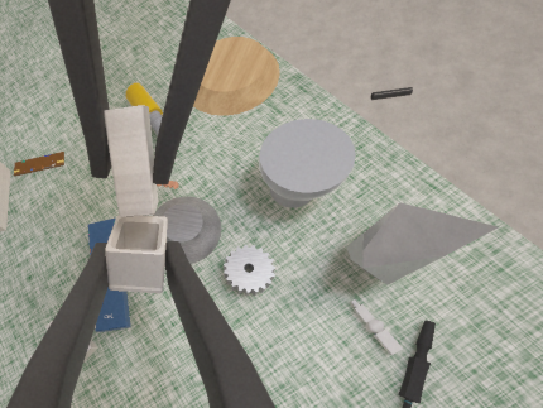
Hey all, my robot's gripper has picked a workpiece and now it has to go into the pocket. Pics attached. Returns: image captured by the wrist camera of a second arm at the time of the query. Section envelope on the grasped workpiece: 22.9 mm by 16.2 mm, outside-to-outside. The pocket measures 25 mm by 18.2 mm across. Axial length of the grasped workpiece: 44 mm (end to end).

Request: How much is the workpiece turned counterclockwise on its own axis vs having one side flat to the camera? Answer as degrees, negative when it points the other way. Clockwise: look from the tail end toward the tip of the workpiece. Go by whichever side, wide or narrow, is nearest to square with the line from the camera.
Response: -9
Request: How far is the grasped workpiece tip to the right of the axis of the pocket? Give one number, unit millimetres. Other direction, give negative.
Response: 0.9
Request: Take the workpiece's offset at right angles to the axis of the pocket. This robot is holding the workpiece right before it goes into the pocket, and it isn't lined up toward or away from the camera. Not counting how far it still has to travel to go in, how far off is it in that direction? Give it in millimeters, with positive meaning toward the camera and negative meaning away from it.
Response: -8.3 mm
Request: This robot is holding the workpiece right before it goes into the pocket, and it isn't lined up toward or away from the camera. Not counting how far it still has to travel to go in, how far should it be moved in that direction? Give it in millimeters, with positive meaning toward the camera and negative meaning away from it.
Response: +8.3 mm
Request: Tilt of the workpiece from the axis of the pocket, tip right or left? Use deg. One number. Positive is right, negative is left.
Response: 6
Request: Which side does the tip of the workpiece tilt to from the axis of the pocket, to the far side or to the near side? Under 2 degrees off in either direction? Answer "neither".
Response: near side
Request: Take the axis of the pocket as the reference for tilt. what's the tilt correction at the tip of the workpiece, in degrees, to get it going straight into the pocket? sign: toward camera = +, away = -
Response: -13°
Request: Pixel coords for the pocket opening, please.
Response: x=138, y=232
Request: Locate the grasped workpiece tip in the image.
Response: x=139, y=209
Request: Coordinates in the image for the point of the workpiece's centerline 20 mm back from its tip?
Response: x=134, y=166
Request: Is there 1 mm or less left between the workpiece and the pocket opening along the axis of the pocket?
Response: no
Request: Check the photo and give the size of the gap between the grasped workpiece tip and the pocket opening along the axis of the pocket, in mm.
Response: 7.6
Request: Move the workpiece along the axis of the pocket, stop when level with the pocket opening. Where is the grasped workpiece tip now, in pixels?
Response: x=140, y=222
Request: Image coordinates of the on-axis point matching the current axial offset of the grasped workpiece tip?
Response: x=138, y=217
